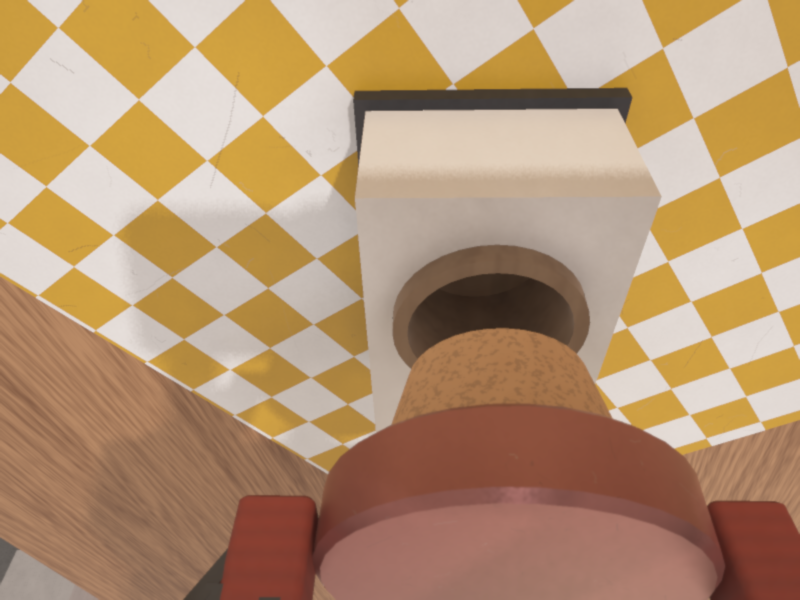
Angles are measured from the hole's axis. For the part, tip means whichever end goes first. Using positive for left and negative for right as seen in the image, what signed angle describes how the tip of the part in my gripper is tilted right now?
-2°
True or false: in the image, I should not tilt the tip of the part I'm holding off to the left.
False
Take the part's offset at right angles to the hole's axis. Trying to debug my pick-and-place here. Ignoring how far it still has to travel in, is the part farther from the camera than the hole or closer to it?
Closer
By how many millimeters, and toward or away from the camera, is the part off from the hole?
17.3 mm toward the camera.
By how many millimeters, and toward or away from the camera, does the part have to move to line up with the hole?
17.3 mm away from the camera.
